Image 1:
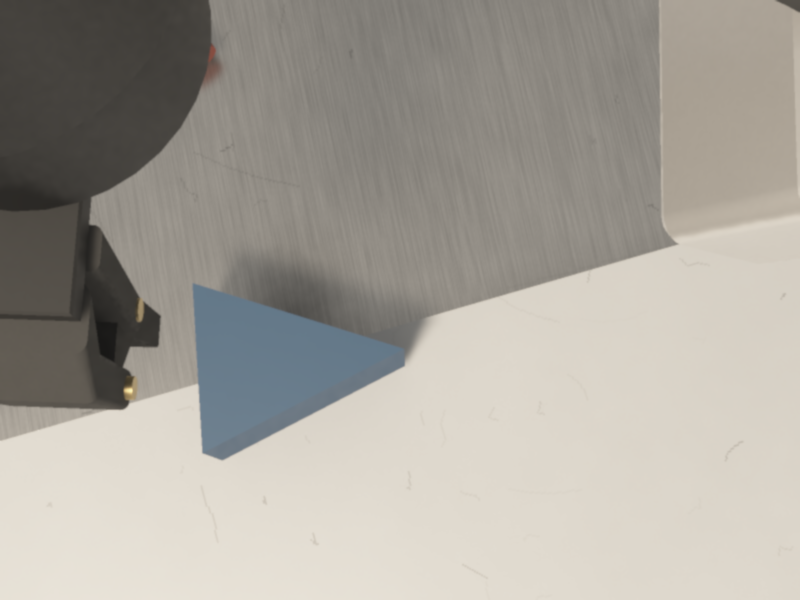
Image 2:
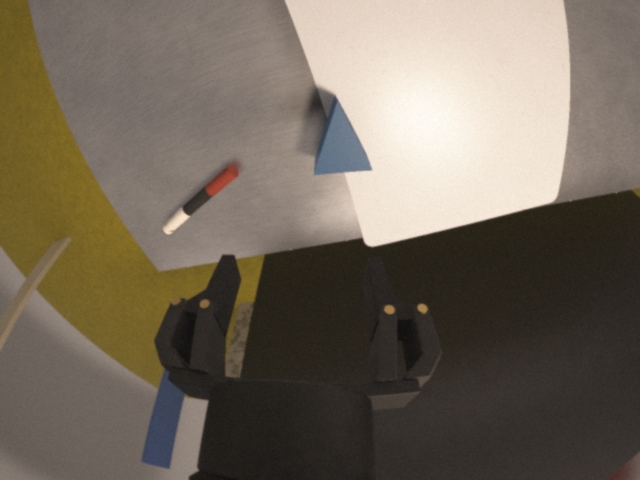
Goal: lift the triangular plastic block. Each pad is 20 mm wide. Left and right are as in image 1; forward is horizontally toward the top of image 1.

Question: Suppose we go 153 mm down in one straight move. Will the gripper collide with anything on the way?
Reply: Yes
